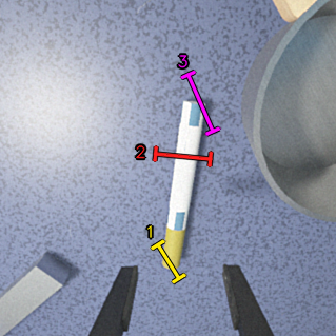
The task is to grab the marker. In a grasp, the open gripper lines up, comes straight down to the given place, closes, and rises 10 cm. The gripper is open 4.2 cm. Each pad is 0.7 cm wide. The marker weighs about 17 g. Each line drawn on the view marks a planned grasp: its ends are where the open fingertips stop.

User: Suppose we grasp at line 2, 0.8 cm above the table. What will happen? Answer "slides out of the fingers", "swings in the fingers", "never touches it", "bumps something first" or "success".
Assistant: success
